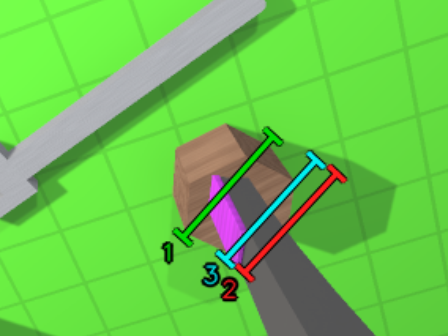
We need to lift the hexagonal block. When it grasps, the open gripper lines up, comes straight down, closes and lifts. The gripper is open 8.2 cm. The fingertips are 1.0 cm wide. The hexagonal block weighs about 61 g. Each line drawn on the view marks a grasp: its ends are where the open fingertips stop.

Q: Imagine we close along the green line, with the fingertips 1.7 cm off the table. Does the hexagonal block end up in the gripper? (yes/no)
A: yes
